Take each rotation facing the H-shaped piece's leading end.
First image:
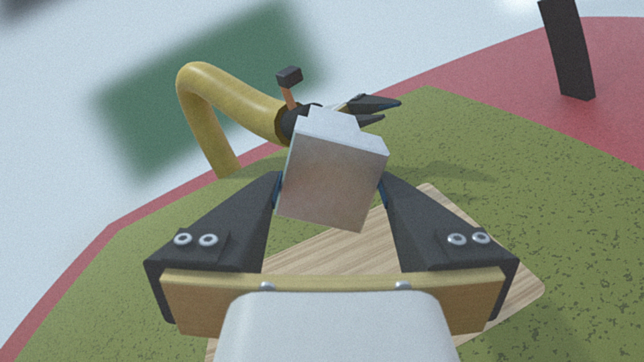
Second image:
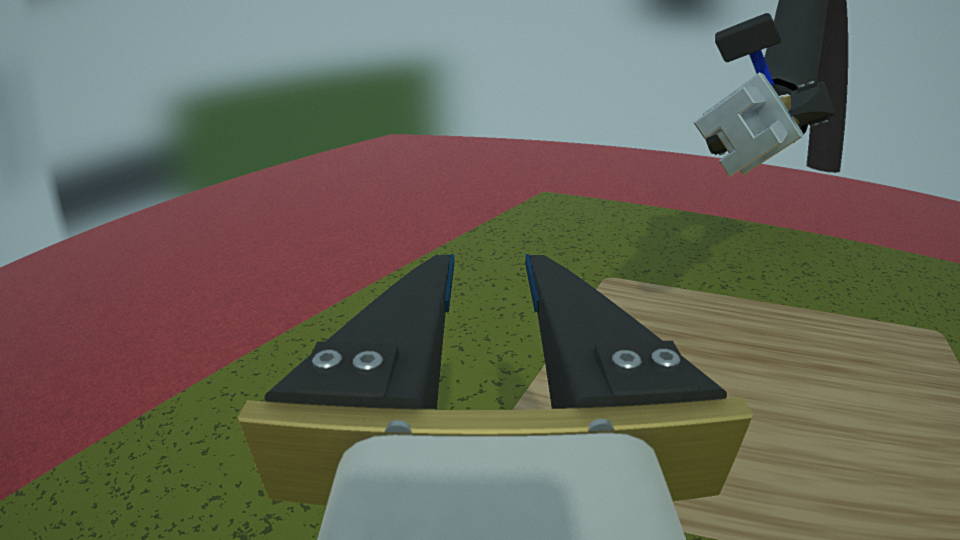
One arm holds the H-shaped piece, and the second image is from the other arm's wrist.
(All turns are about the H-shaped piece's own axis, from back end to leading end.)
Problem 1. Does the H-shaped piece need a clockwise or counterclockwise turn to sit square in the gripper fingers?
clockwise

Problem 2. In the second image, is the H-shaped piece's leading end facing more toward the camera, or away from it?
toward
